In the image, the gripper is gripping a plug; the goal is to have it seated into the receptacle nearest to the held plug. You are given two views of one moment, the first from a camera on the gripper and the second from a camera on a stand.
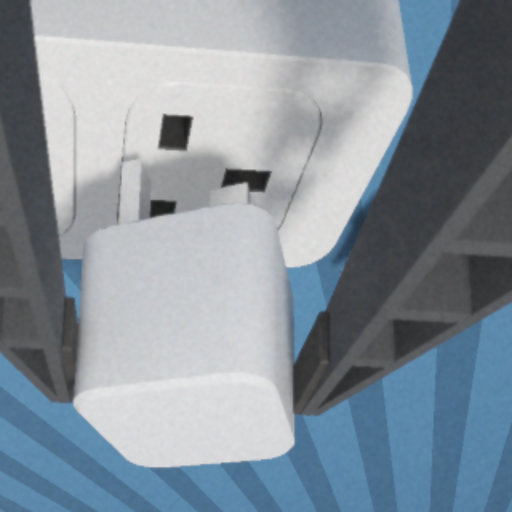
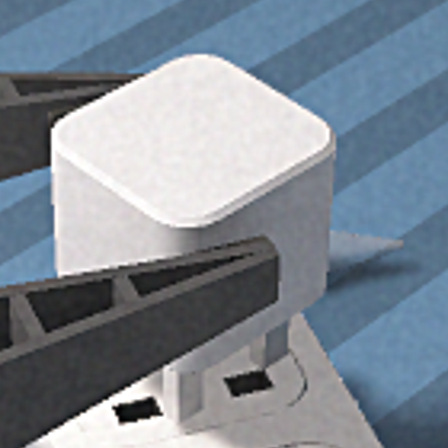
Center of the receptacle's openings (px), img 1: x=211, y=178
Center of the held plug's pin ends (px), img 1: x=196, y=198
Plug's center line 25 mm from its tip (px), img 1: x=193, y=303
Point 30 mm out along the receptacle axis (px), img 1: x=221, y=303
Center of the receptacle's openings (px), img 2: x=178, y=366
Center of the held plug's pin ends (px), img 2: x=191, y=360
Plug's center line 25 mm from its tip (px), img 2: x=192, y=259
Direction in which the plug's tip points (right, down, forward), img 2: [-0.05, 0.72, 0.69]
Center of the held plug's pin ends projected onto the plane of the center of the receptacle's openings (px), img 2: x=192, y=374
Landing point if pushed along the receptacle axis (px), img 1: x=195, y=184

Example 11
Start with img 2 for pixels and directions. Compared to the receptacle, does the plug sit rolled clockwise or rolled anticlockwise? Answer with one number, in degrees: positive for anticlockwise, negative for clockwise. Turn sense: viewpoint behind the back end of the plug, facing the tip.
25

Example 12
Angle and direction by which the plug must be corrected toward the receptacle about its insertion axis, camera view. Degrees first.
25° clockwise

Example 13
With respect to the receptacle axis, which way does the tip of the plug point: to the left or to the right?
Left

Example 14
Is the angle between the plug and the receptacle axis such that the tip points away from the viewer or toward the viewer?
Away

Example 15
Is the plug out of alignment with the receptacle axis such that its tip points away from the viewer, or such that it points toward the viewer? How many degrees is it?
4° away

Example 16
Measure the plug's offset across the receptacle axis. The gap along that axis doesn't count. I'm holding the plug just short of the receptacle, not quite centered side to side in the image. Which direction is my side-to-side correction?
Leftward.

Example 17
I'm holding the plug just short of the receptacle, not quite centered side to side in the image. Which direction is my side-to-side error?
Rightward.

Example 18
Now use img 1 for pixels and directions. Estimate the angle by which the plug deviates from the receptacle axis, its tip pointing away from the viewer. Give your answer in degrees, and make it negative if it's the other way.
-1
